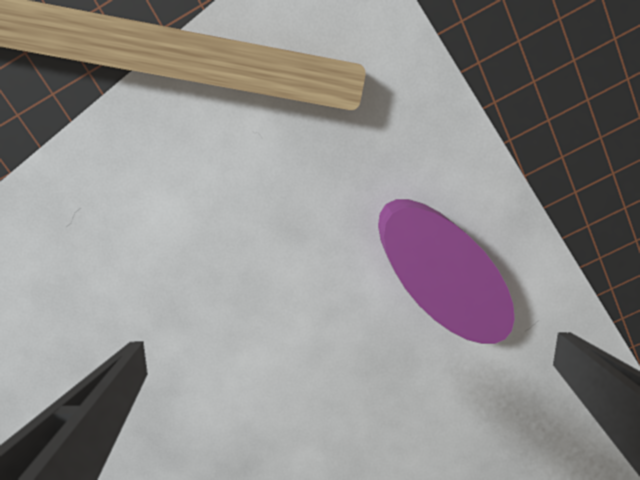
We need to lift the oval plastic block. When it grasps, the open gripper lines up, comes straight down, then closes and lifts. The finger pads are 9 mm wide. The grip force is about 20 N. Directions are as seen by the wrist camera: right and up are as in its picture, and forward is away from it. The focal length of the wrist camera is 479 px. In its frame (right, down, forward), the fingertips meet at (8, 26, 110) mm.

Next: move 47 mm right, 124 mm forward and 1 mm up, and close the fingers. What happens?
It's held firmly, and lifts cleanly.

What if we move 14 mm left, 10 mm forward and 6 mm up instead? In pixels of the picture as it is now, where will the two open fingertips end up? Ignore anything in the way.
(103, 325) and (478, 317)

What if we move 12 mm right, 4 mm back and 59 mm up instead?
(192, 93) and (617, 89)

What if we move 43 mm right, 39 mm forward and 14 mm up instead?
(330, 282) and (629, 276)

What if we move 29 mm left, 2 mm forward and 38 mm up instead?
(24, 190) and (428, 185)

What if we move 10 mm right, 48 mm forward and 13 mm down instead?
(230, 362) and (514, 356)

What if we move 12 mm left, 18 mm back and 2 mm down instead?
(45, 390) and (537, 378)

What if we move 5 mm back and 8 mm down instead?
(137, 399) and (565, 389)

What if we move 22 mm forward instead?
(175, 338) and (516, 330)
